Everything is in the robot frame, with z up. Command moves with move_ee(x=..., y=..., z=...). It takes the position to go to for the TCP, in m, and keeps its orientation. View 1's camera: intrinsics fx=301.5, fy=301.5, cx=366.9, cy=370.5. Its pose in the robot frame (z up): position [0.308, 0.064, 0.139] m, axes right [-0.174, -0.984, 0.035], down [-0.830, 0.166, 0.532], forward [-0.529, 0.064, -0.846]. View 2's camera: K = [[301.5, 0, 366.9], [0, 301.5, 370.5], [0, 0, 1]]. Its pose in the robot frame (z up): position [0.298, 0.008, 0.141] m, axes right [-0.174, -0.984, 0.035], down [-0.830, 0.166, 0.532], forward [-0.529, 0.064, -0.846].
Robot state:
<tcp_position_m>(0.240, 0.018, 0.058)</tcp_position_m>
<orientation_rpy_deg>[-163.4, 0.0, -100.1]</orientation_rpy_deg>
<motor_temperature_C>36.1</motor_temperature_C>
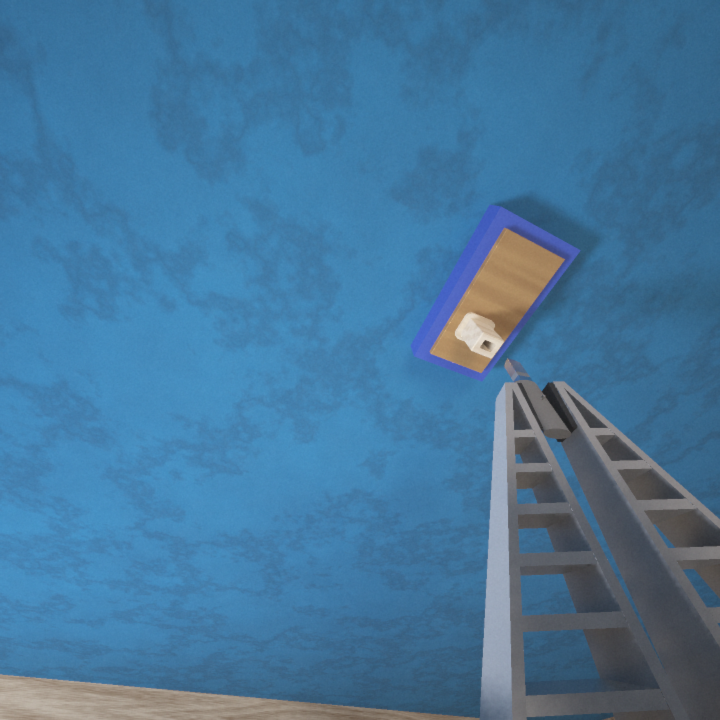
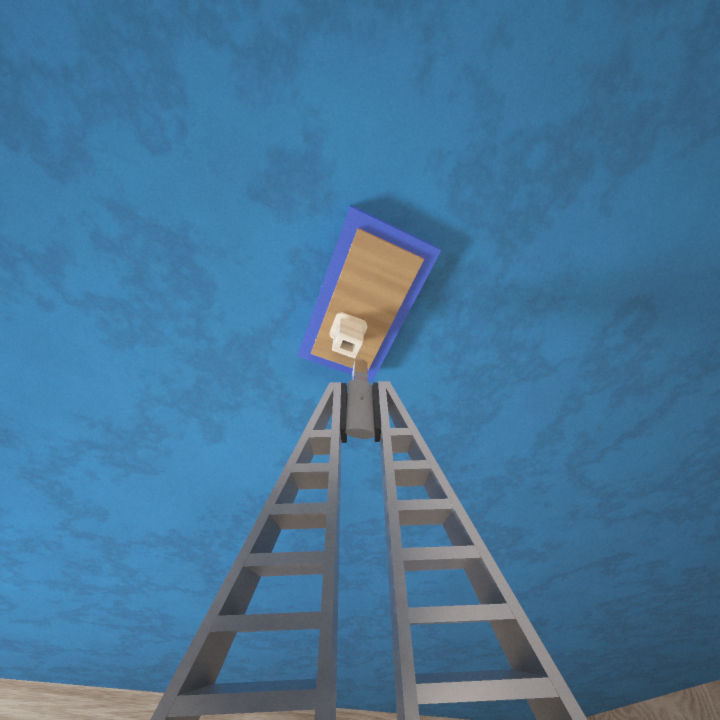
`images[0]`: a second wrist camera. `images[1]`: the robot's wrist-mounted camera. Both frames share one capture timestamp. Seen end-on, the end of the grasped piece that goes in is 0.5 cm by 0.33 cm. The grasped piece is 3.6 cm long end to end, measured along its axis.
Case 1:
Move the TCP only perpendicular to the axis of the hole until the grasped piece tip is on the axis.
move_ee(x=0.242, y=0.023, z=0.058)
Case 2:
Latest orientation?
[-163.4, 0.0, -100.1]
